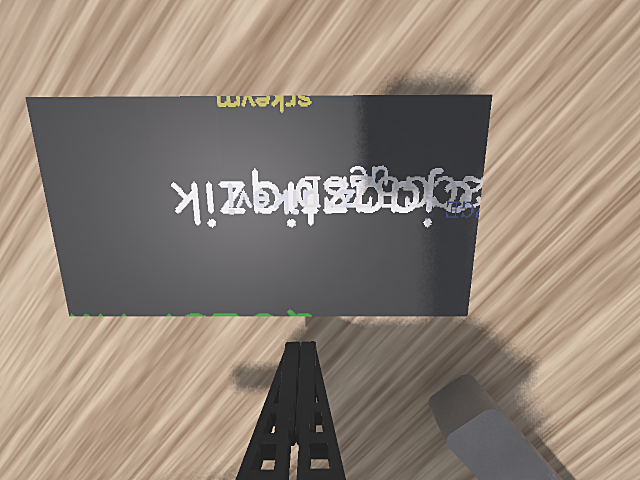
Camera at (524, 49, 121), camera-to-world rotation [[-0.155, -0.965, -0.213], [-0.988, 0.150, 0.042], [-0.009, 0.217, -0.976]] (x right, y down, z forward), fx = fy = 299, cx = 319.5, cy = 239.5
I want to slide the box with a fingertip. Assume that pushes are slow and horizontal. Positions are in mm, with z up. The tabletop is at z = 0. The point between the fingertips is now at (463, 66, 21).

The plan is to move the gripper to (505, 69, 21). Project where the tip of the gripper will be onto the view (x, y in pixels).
(271, 239)

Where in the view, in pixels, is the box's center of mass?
(270, 209)

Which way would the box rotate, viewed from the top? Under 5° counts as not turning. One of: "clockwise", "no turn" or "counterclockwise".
no turn

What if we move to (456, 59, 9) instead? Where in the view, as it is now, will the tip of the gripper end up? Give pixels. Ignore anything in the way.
(323, 344)
